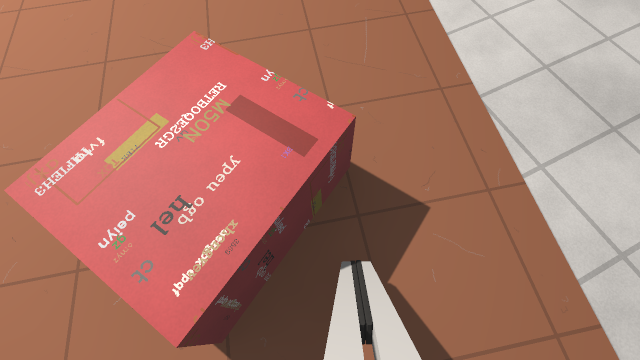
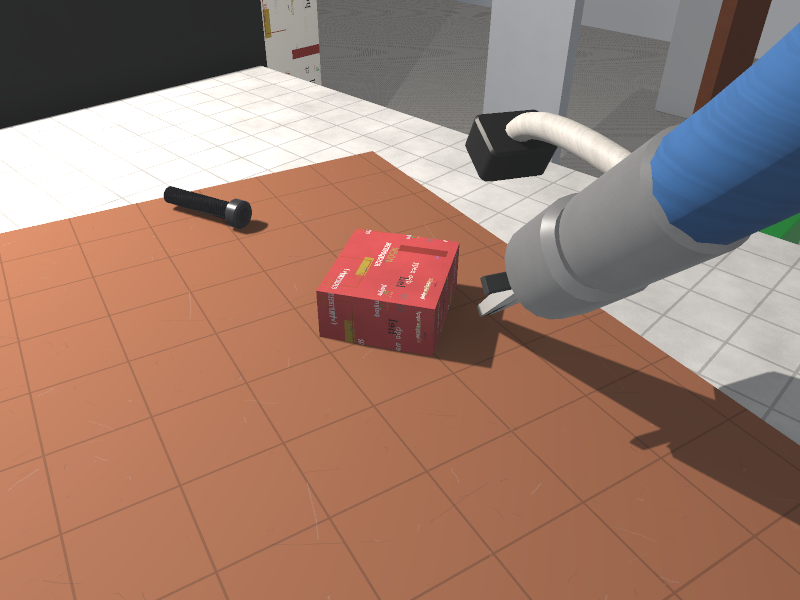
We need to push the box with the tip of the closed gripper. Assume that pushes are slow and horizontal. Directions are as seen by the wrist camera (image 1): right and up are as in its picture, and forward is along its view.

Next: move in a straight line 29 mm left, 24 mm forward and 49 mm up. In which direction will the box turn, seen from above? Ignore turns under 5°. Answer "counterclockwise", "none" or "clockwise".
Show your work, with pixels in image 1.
The push goes from (355, 268) to (284, 144).
In image 1, it goes mostly up.
The center of mass is at (207, 176). Projected to the push's height, it's at (215, 187).
The push's line passes right of the center of mass.
Pushing up, right of the center of mass, turns it counterclockwise.
Answer: counterclockwise
